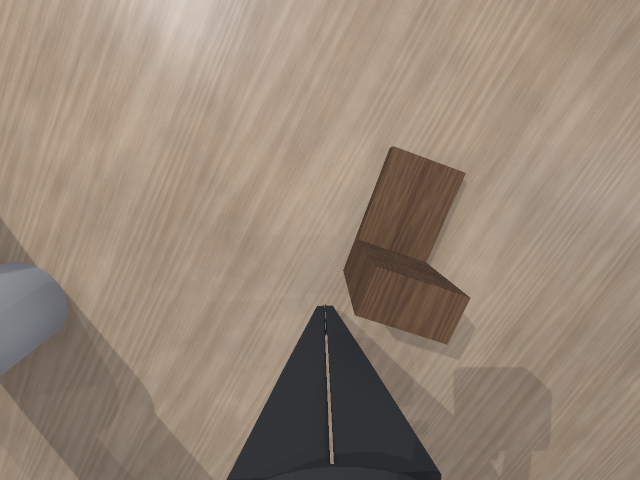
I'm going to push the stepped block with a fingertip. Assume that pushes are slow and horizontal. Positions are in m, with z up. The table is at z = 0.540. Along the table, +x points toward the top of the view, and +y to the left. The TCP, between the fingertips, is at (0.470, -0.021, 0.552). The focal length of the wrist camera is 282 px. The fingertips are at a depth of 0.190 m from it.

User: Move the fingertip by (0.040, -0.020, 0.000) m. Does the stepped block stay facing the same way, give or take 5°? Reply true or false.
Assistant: false
